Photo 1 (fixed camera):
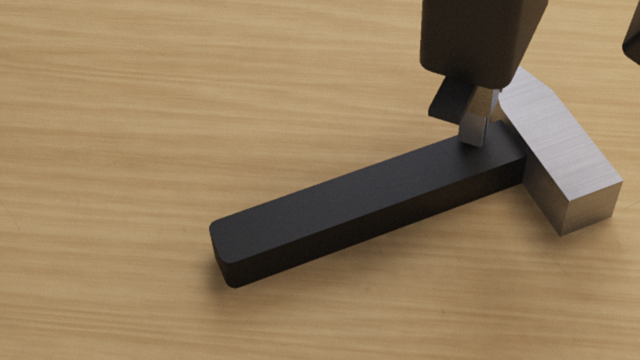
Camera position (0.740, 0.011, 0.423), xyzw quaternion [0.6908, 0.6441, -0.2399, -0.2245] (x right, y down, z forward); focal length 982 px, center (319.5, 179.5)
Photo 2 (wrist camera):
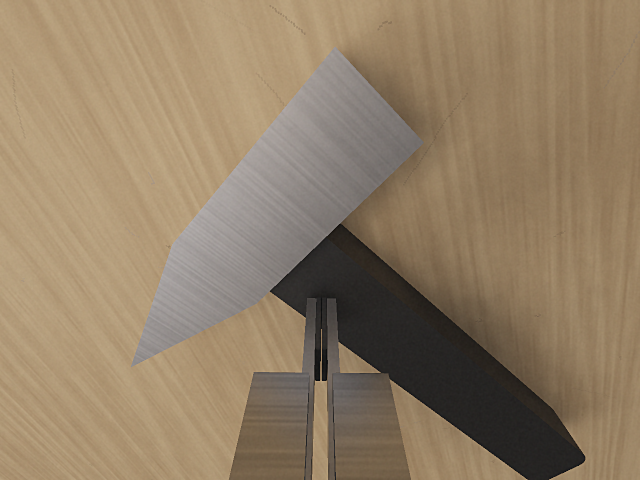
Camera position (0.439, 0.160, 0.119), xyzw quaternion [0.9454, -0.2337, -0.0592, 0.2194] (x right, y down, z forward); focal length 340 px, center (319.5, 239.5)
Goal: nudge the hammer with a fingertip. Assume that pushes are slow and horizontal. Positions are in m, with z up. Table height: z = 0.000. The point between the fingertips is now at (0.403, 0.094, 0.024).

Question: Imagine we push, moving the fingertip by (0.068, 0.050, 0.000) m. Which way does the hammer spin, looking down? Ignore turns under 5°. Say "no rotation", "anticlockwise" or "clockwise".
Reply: no rotation

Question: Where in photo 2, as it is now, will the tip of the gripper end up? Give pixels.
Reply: (469, 67)
